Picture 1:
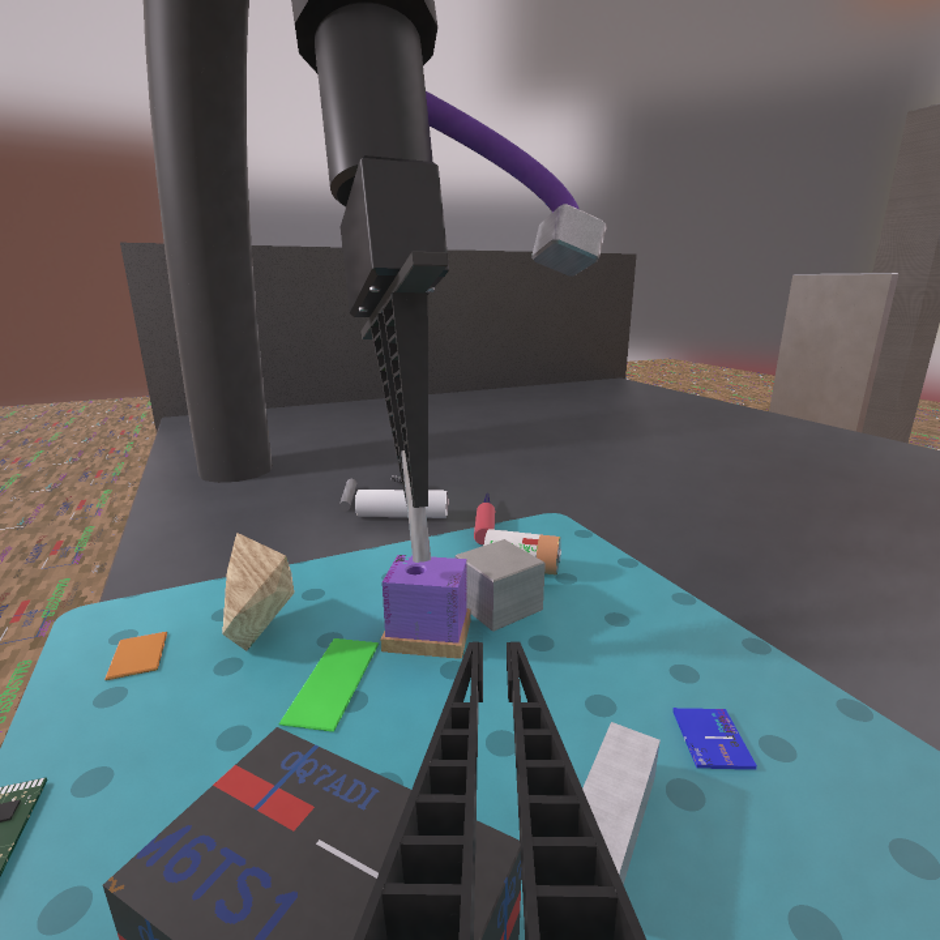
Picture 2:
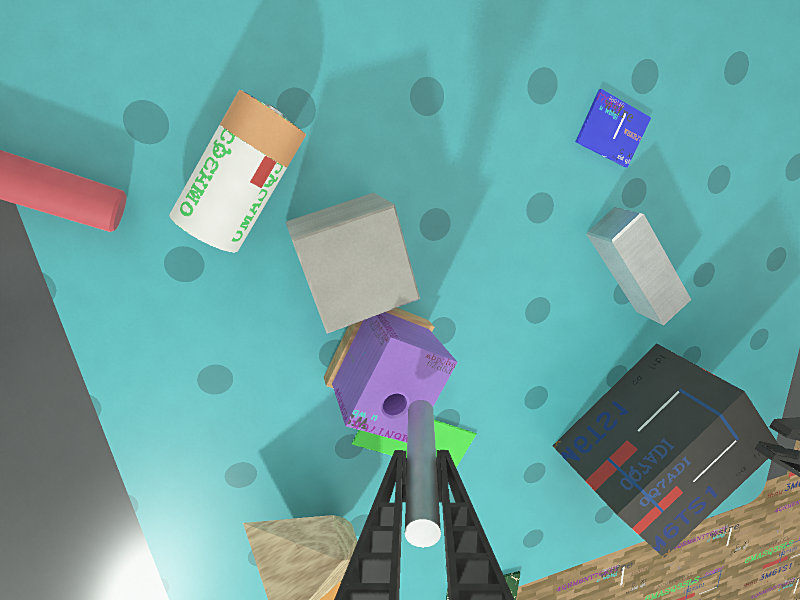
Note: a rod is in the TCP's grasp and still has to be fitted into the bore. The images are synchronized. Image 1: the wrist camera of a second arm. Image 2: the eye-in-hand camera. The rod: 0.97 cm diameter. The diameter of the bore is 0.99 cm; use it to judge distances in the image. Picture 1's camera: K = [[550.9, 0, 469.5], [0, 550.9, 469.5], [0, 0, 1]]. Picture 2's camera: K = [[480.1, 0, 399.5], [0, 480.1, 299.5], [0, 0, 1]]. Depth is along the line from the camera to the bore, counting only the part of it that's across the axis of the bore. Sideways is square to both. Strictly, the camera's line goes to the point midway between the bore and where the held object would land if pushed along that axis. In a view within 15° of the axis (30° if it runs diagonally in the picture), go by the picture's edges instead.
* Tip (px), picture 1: (422, 560)
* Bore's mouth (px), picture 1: (415, 569)
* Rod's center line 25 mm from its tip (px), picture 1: (417, 513)
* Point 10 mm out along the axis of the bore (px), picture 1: (415, 552)
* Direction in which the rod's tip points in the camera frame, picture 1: [0.10, 0.99, 0.02]
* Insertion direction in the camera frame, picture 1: [0.00, 0.95, 0.32]
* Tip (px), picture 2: (420, 410)
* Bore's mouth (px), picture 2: (395, 405)
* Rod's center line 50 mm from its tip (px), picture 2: (422, 509)
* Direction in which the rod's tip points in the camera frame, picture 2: [0.03, -0.34, 0.94]
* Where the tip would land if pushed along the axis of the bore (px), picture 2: (413, 398)
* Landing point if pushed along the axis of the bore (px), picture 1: (422, 575)

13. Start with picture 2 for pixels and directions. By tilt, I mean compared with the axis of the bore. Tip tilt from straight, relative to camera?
8.3° away from the camera.

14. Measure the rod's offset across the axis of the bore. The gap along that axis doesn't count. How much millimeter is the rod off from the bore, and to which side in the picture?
8 mm to the right

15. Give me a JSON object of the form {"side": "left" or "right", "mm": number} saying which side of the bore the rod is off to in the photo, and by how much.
{"side": "right", "mm": 8}

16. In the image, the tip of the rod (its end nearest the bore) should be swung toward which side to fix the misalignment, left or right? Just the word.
left

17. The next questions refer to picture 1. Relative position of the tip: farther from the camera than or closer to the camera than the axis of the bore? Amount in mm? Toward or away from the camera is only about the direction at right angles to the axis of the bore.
Closer, 7 mm
